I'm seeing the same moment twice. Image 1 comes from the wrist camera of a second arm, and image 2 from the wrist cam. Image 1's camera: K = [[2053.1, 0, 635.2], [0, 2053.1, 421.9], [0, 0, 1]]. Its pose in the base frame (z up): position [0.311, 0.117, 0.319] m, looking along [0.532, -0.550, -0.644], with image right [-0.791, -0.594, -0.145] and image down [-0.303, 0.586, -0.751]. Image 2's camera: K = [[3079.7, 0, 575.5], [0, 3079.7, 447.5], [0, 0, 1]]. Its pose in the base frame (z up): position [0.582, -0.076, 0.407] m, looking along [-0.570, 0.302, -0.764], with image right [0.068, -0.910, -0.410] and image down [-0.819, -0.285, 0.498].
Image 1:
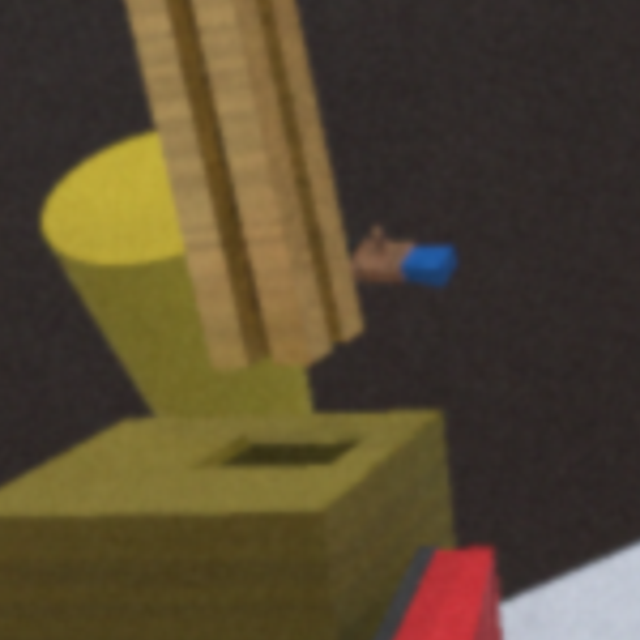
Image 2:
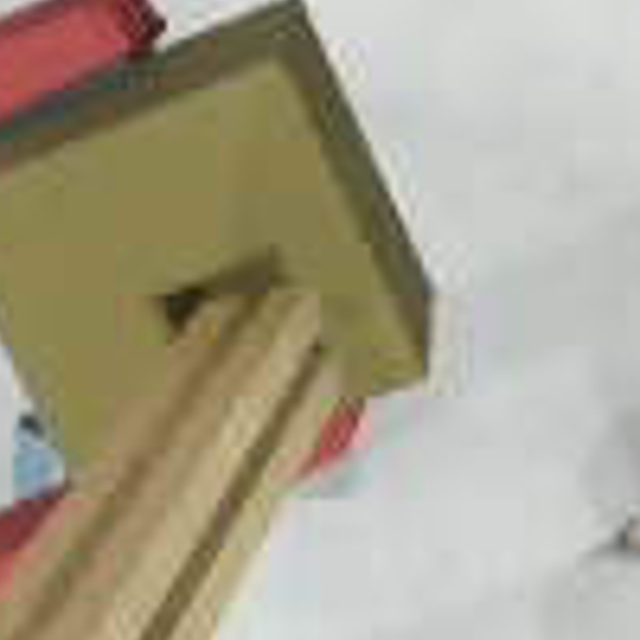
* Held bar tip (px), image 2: (272, 346)

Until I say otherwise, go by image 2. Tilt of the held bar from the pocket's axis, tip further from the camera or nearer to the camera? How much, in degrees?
0°
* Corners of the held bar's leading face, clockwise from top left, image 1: (212, 369), (268, 335), (363, 329), (311, 363)

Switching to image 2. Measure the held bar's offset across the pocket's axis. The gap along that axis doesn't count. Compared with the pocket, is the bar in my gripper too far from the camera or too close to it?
It's too close to the camera.

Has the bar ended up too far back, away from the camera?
No
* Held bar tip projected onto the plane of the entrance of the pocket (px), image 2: (279, 315)
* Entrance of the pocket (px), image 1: (285, 448)
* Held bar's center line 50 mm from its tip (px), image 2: (138, 562)

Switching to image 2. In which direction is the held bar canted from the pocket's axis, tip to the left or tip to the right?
Right
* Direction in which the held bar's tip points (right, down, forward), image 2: [0.10, -0.34, 0.94]
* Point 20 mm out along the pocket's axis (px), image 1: (260, 225)

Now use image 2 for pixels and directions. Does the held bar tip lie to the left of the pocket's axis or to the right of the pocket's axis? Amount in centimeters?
Right, 0.3 cm

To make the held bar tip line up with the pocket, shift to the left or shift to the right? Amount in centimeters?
Left, 0.3 cm
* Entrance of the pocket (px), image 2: (240, 333)
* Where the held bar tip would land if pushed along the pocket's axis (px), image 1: (298, 438)

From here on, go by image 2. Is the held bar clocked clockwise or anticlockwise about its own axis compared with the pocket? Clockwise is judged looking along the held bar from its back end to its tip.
Clockwise
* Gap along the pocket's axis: 0.8 cm
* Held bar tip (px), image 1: (289, 349)
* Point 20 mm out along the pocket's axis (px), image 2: (221, 413)
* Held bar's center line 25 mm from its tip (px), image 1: (227, 73)
